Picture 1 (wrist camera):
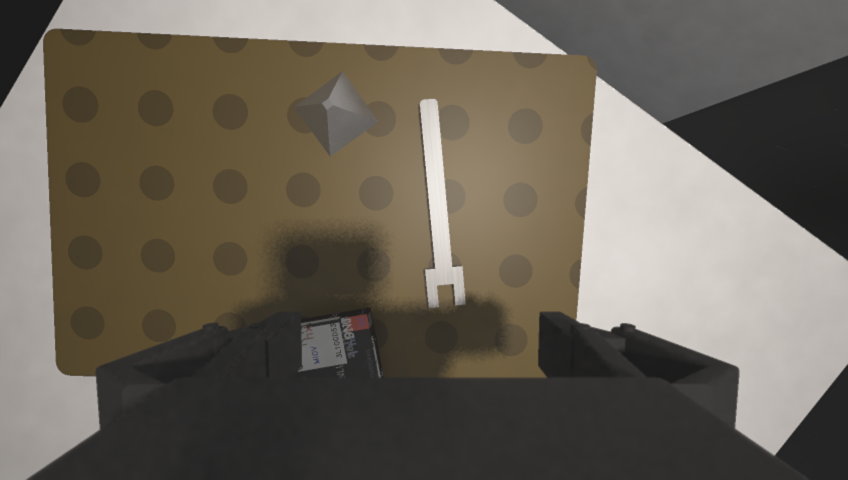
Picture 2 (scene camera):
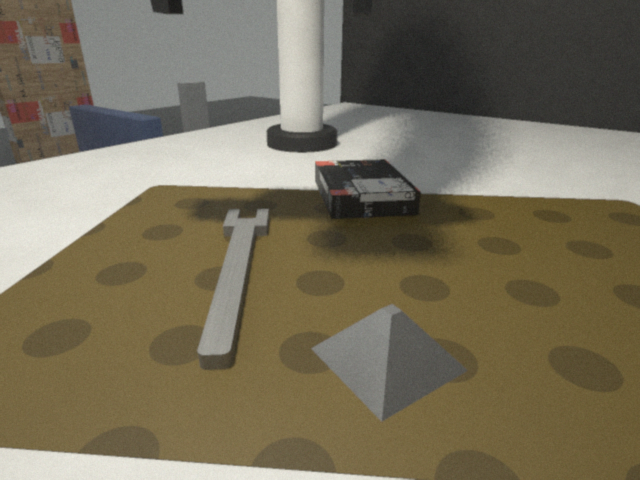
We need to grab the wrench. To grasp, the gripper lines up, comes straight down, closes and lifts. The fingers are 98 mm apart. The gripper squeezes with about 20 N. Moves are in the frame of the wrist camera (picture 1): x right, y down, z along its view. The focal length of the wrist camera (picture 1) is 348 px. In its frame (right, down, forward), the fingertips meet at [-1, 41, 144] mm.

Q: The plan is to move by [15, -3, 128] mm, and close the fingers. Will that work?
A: Yes.
